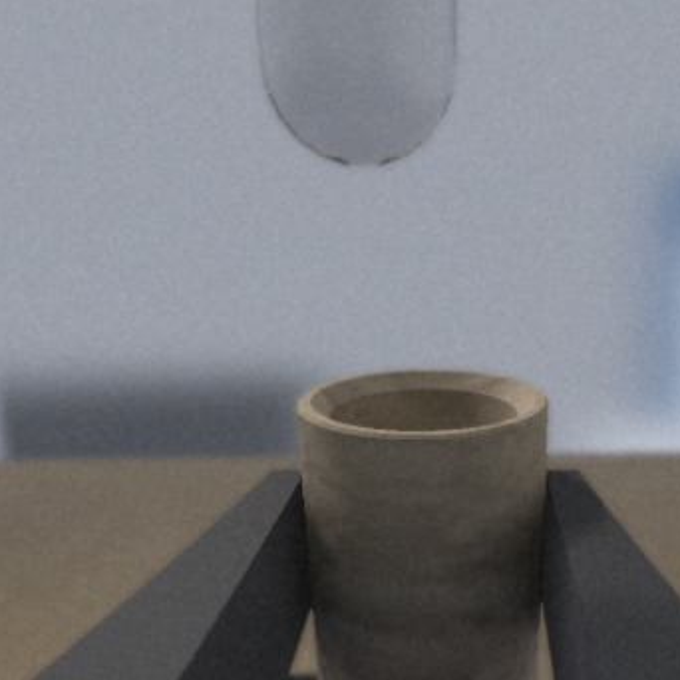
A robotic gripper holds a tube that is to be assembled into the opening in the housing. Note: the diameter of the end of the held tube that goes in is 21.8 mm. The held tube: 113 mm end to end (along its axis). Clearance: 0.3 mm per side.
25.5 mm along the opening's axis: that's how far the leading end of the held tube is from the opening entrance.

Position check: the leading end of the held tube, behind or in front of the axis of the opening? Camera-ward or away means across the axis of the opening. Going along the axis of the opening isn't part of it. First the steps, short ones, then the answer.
Tip at (363, 166), opening at (423, 396)
Gap along the axis ≈ 25.5 mm
Pushed straight in, it lands at (372, 382)
Its miss has a component of 15.3 px away from the viewer
Scale that way ≈ 2.11 px/mm
Offset = 15.3 / 2.11 = 7.3 mm
So: Behind

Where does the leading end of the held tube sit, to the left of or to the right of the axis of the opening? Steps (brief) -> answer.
Tip at (363, 166), opening at (423, 396)
Gap along the axis ≈ 25.5 mm
Pushed straight in, it lands at (372, 382)
Its miss has a component of 50.7 px to the left
Scale that way ≈ 8.23 px/mm
Offset = 50.7 / 8.23 = 6.2 mm
So: Left

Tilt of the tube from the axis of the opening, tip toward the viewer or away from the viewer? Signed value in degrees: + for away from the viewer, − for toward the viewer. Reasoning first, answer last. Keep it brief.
Tip at (363, 166)
10 mm back along its center line: (359, 69)
If it were straight, that would be at (359, 69)
The difference has a component of 0.0 px toward the viewer
At about 1.23 px/mm, that's 0.0 / 1.23 = 0.0 mm
Its back end leans asin(0.0 / 10) = 0° that way
So: 0

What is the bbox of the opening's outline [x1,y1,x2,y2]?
[328, 374, 518, 425]

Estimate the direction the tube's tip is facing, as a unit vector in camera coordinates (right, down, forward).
[0.00, 0.94, 0.34]

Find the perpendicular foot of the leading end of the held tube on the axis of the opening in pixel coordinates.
(419, 165)
